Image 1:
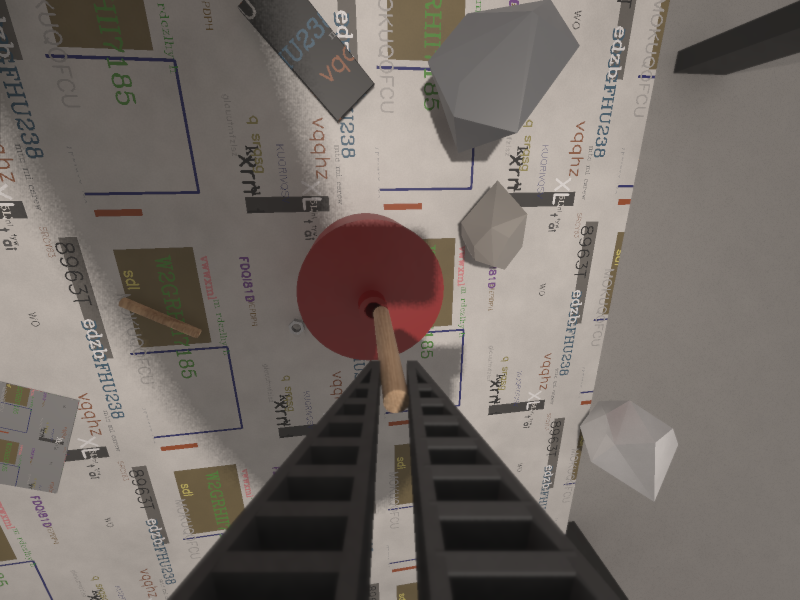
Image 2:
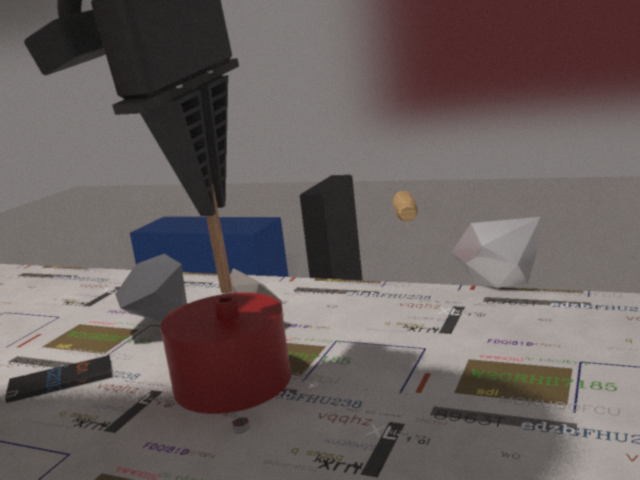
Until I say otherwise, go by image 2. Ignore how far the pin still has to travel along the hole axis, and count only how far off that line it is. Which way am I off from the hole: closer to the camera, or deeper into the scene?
Deeper into the scene.

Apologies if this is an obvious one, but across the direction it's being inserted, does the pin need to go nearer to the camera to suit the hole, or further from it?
nearer

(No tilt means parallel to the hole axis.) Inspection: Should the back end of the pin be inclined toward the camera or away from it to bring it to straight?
The back end should be inclined 2° away from the camera.

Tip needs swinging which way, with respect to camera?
Toward the camera.

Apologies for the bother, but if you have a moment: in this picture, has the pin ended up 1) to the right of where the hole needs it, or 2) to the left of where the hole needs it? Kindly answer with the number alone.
1

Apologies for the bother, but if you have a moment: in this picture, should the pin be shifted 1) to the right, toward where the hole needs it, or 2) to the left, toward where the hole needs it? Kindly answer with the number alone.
2
